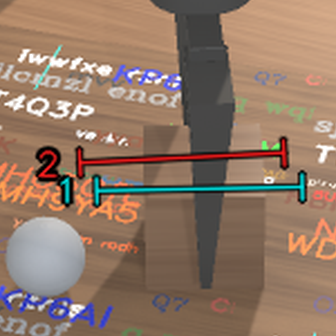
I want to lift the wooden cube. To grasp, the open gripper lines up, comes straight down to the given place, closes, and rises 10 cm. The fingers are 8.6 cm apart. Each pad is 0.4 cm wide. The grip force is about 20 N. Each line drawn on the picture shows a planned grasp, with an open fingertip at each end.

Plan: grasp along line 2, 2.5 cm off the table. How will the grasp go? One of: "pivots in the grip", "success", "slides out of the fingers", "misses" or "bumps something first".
misses
